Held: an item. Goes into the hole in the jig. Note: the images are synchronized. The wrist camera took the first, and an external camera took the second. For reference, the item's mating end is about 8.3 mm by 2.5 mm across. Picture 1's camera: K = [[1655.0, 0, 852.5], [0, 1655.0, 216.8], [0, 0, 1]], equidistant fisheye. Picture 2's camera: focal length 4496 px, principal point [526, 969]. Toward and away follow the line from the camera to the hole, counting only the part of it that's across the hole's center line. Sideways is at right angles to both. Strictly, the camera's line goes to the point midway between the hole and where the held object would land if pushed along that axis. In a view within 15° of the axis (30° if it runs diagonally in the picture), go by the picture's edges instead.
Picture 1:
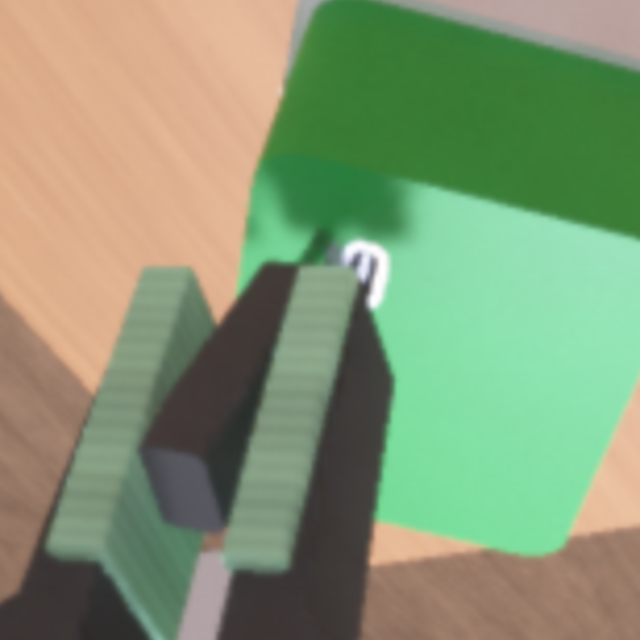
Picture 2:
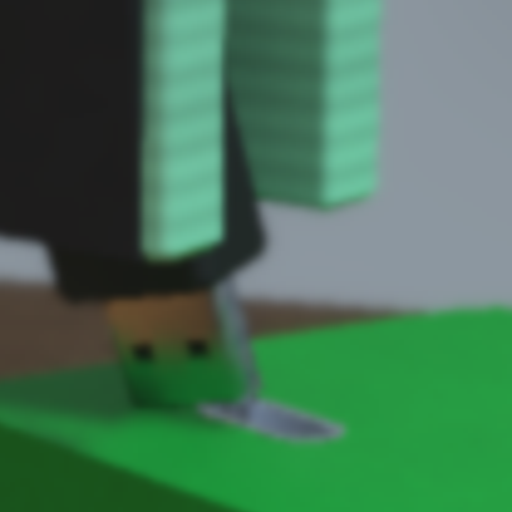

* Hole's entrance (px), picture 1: [361, 277]
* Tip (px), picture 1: [332, 261]
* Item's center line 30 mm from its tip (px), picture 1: [200, 460]
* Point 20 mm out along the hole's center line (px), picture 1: [321, 435]
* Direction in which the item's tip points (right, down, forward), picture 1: [0.16, -0.56, 0.82]
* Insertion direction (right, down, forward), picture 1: [0.00, -0.72, 0.69]
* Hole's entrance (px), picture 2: [271, 419]
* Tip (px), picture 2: [197, 400]
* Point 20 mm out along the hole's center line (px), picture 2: [275, 52]
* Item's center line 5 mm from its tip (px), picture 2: [174, 313]
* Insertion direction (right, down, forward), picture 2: [-0.03, 0.93, 0.36]
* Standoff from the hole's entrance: 1.0 mm
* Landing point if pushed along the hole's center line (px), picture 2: [197, 418]
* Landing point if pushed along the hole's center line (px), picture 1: [334, 253]
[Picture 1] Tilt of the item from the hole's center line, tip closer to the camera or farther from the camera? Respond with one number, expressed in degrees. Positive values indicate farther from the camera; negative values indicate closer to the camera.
7
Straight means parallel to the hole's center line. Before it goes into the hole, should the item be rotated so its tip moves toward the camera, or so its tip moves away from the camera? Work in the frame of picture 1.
It should be rotated so its tip moves toward the camera.
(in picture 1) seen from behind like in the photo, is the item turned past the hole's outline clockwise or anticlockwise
anticlockwise
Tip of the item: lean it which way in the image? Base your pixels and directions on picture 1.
Left
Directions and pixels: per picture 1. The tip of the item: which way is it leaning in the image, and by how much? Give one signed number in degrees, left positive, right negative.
-13°
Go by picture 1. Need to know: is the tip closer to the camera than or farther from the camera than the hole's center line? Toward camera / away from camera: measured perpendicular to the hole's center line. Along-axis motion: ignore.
Closer
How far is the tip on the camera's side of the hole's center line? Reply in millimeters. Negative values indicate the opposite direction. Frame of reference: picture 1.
2.4
